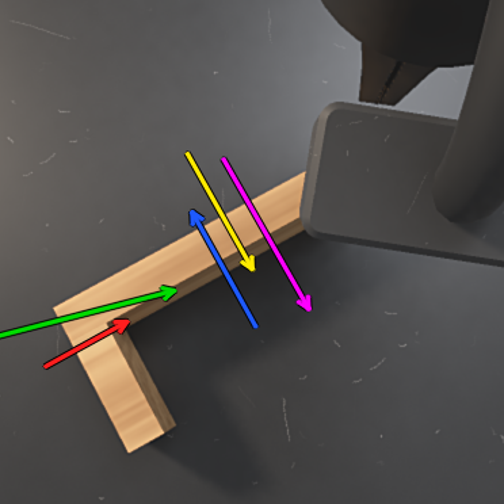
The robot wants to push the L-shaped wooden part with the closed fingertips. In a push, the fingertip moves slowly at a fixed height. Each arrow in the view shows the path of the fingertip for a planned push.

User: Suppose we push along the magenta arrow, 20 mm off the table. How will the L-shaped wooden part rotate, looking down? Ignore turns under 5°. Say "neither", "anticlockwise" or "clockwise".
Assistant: clockwise
